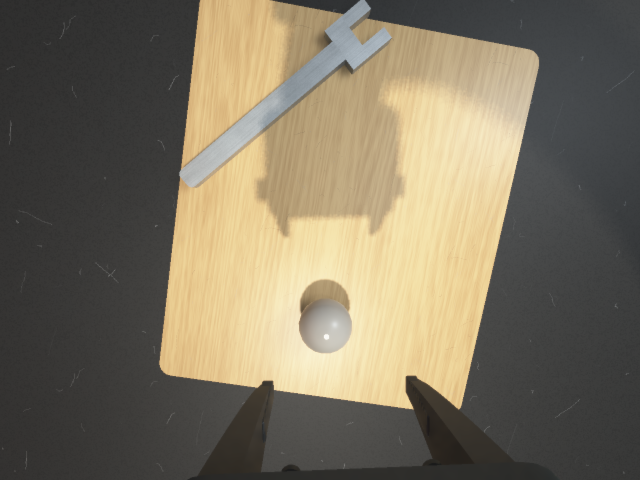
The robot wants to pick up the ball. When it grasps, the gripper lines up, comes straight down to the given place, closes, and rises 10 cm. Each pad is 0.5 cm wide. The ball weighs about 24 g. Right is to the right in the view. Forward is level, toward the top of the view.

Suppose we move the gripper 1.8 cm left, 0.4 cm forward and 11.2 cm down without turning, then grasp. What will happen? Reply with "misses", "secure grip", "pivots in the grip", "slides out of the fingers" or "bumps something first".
bumps something first

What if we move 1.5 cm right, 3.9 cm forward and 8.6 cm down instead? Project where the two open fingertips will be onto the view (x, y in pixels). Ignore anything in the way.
(309, 267) and (393, 264)

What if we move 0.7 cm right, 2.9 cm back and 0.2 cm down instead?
(291, 443) and (417, 438)

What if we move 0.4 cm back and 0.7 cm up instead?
(272, 406) and (409, 401)

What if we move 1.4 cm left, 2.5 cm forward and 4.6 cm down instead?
(259, 302) and (360, 299)
